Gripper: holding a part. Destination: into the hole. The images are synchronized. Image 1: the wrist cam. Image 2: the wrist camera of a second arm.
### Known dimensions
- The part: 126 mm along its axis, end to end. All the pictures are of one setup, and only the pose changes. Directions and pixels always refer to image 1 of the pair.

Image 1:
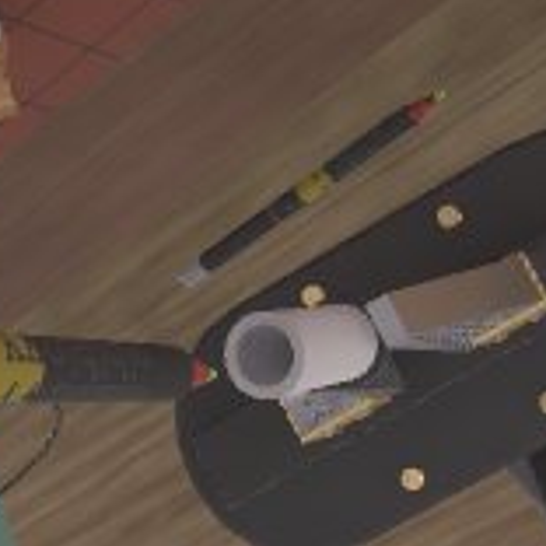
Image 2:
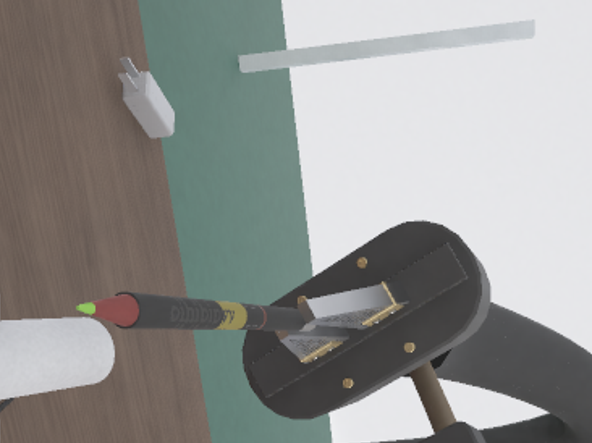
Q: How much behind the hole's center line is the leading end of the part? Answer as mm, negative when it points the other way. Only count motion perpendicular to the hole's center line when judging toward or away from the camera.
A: 8.1

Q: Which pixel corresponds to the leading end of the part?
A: [215, 374]

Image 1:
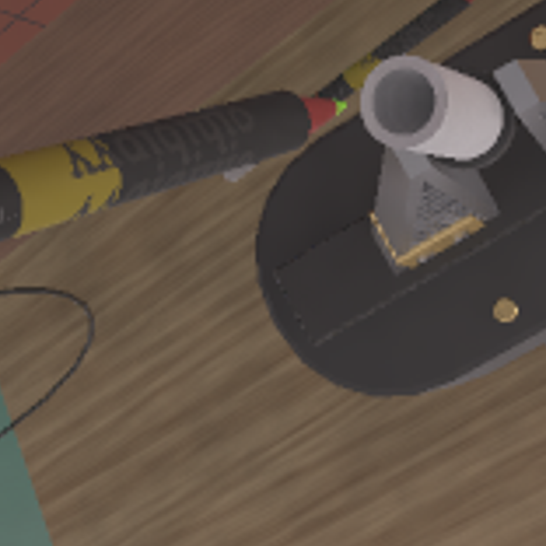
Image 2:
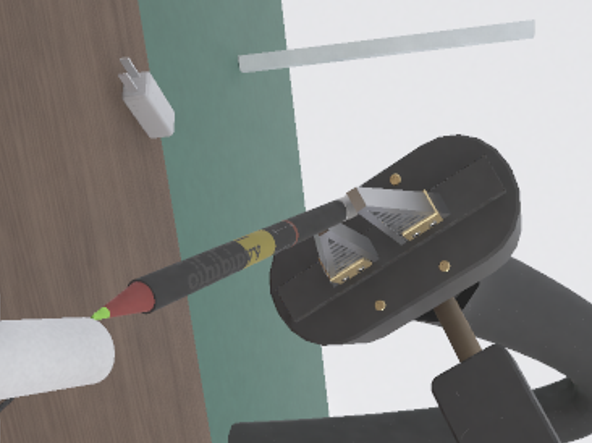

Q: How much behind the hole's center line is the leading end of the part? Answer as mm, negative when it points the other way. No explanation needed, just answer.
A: 6.2

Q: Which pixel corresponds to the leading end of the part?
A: [344, 104]

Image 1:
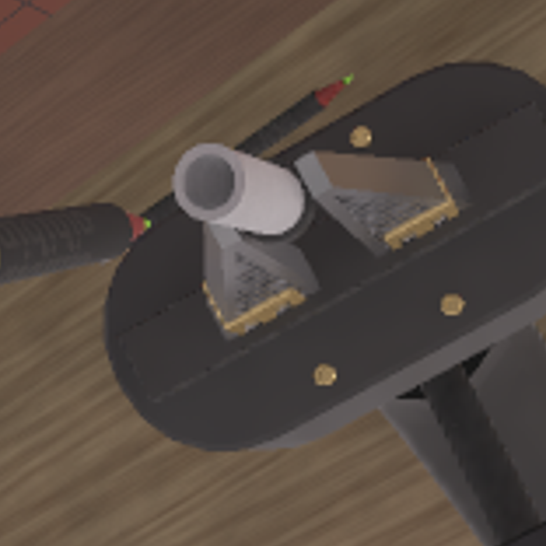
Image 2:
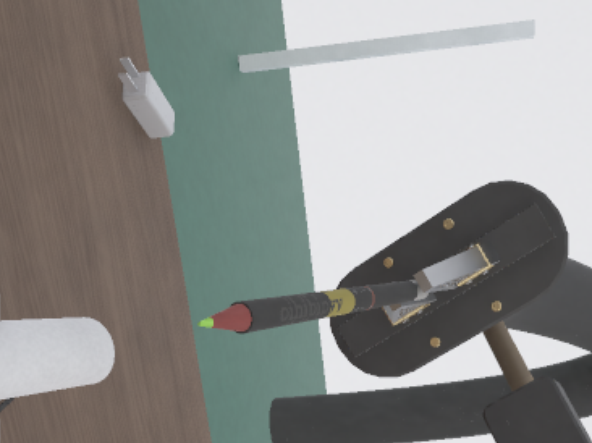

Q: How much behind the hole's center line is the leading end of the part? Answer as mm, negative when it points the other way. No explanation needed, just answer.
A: -2.7

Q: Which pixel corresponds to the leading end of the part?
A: [148, 223]

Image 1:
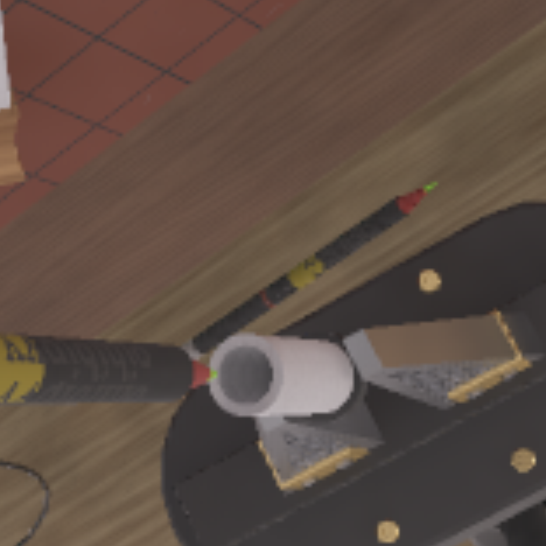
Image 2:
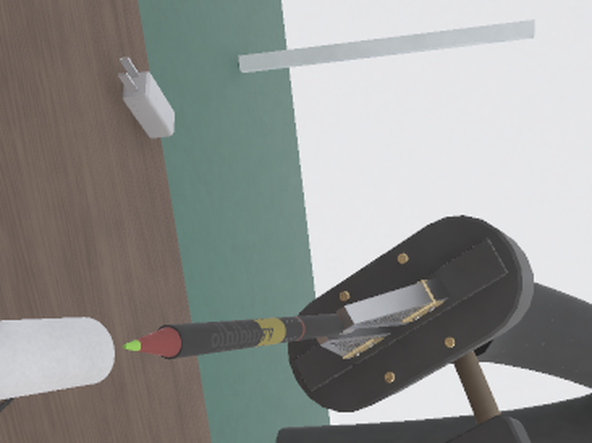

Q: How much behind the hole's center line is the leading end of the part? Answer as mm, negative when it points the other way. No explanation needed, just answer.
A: 0.0

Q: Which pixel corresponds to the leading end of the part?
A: [215, 374]
